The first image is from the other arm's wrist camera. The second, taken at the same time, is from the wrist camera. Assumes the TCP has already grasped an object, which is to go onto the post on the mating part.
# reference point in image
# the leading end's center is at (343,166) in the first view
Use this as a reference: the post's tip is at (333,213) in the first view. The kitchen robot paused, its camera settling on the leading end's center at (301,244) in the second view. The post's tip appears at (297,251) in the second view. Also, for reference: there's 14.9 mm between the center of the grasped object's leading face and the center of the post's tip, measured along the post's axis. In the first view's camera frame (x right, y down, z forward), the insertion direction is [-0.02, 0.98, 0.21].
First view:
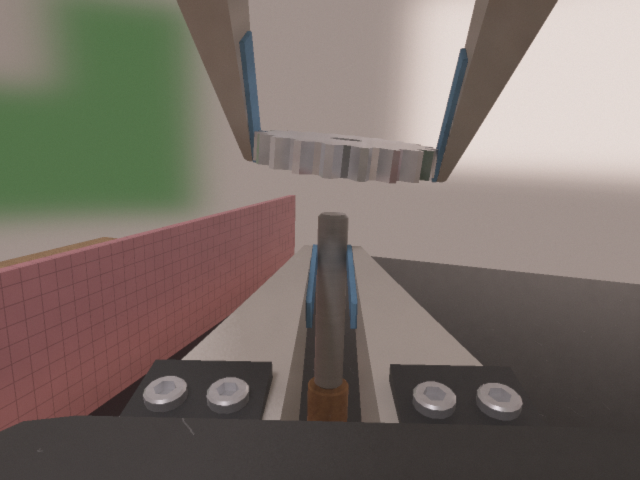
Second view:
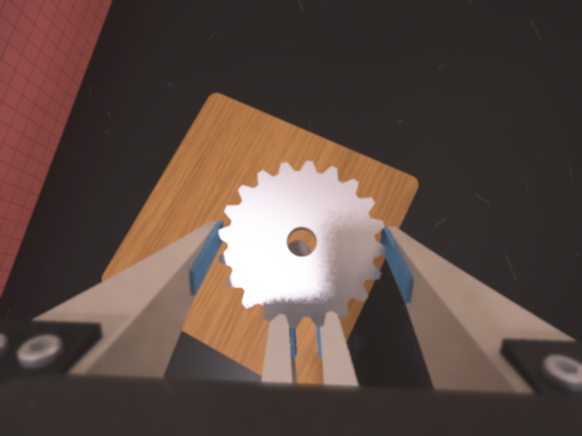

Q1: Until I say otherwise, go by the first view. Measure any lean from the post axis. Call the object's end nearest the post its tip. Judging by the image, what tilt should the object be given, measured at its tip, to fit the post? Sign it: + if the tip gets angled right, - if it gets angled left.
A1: 4°
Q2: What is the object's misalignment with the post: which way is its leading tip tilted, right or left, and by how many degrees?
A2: Left, 4 degrees
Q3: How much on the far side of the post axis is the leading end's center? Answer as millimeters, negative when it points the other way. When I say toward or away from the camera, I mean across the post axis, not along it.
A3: 0
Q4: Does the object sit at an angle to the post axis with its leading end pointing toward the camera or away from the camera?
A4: away
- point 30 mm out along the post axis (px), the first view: (336,117)
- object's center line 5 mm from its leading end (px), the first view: (344,150)
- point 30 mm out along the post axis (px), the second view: (290,237)
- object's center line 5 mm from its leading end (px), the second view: (301,242)
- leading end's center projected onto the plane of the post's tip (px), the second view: (304,250)
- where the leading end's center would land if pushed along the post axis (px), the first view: (341,213)
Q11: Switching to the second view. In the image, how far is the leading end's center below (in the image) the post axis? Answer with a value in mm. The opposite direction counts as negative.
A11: 0
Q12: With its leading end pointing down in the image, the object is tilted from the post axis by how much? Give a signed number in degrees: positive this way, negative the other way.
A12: -4
